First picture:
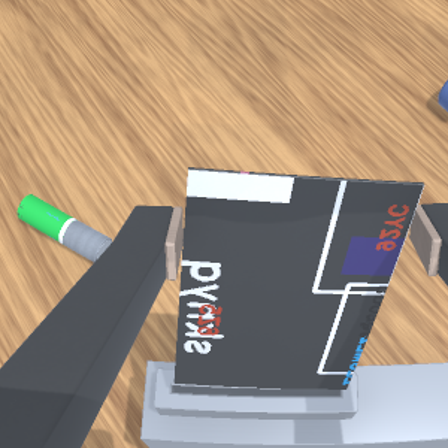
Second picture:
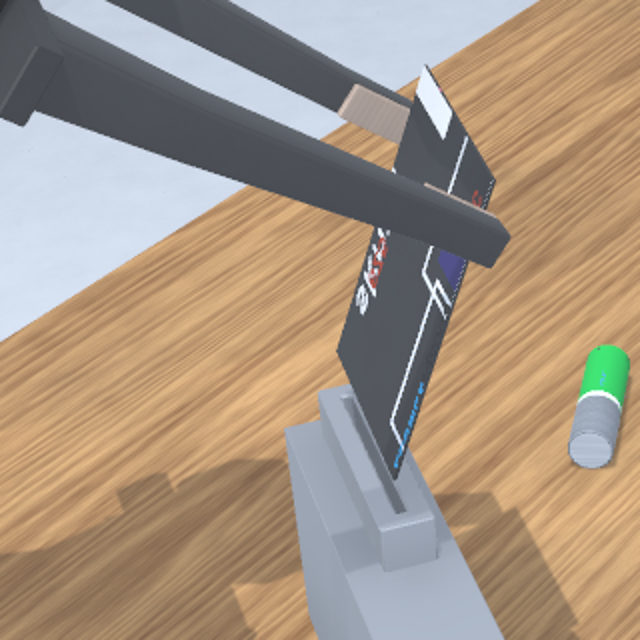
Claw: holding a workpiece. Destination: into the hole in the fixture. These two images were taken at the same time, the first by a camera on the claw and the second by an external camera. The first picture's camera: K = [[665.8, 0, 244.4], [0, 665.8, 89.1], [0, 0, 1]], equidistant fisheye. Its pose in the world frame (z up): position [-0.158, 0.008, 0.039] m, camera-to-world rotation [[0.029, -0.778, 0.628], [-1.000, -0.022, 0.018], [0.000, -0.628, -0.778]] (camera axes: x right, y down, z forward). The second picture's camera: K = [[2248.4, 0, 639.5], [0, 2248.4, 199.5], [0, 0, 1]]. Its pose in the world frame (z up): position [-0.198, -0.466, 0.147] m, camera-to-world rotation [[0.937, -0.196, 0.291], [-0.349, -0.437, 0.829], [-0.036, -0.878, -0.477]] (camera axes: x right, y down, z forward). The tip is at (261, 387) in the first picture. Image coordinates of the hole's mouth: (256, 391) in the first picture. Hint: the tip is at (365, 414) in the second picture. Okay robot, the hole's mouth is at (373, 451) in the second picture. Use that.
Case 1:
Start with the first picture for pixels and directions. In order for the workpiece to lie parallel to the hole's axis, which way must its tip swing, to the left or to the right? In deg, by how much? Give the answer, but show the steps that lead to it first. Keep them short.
Tip at (261, 387)
50 mm back along its center line: (286, 283)
If it were straight, that would be at (266, 340)
The difference has a component of 21.8 px to the right
At about 4.02 px/mm, that's 21.8 / 4.02 = 5.4 mm
Its top leans asin(5.4 / 50) = 6° that way, so its tip points to the left
Final answer: Right, 6 degrees
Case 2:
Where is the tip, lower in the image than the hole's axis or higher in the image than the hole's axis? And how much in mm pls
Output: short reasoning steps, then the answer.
Tip at (261, 387), hole at (256, 391)
Gap along the axis ≈ 12.5 mm
Pushed straight in, it lands at (260, 395)
Its miss has a component of 3.8 px toward the bottom of the picture
Scale that way ≈ 2.89 px/mm
Offset = 3.8 / 2.89 = 1.3 mm
Final answer: Lower, 1.3 mm
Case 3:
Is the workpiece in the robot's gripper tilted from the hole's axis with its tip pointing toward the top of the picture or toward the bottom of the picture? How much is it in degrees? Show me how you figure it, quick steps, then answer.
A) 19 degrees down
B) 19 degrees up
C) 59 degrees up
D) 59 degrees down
Tip at (261, 387)
50 mm back along its center line: (286, 283)
If it were straight, that would be at (266, 340)
The difference has a component of 60.7 px toward the top of the picture
At about 3.72 px/mm, that's 60.7 / 3.72 = 16.3 mm
Its top leans asin(16.3 / 50) = 19° that way, so its tip points toward the bottom of the picture
Final answer: A
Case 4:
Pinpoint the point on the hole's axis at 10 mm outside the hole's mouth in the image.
(257, 385)
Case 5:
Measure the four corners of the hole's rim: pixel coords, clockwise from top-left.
(171, 384), (341, 388), (341, 396), (171, 392)
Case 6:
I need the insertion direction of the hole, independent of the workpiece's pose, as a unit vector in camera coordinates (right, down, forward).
[0.00, 0.63, 0.78]
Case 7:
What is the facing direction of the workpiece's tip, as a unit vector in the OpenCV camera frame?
[-0.11, 0.84, 0.53]
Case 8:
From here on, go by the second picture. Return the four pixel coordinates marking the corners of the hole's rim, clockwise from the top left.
(342, 396), (351, 394), (406, 510), (396, 512)
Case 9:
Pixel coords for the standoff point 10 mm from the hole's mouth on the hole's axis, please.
(369, 418)
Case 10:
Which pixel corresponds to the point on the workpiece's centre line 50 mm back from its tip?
(418, 247)
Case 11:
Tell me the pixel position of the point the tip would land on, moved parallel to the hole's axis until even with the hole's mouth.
(369, 455)
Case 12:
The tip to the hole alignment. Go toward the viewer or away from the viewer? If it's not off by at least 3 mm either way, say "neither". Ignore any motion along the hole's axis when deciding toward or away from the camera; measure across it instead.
neither
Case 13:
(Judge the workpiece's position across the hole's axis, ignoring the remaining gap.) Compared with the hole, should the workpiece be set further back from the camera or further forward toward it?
Further back
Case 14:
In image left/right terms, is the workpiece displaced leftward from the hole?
Yes
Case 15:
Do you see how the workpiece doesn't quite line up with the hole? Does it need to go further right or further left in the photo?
It needs to go further right.
